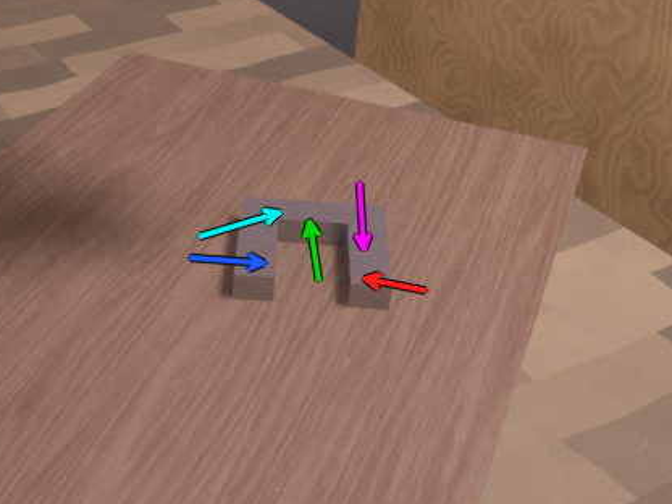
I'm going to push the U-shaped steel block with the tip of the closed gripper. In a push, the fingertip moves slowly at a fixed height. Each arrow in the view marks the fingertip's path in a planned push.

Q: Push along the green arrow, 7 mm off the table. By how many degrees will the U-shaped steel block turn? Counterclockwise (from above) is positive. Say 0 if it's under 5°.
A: 0
